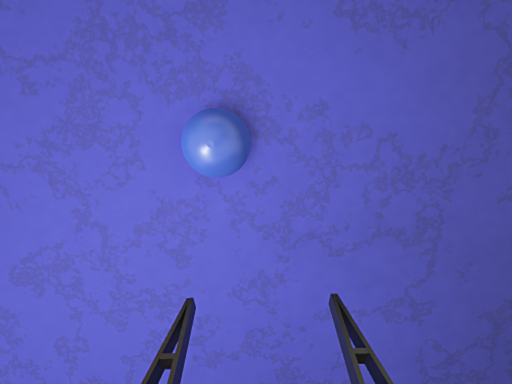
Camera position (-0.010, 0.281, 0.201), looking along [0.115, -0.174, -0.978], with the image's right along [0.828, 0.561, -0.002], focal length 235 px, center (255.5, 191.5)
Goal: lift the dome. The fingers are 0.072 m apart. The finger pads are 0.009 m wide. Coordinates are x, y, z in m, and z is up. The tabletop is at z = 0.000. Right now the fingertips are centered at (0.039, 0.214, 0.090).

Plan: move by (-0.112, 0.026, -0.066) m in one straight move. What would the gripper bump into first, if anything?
The dome

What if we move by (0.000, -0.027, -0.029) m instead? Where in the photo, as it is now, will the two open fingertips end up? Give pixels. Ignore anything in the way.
(185, 302) and (291, 299)

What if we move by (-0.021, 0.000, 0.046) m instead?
(106, 364) and (322, 358)

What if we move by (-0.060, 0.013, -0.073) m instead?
(162, 193) and (252, 190)

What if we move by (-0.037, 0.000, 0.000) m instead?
(133, 267) and (272, 262)
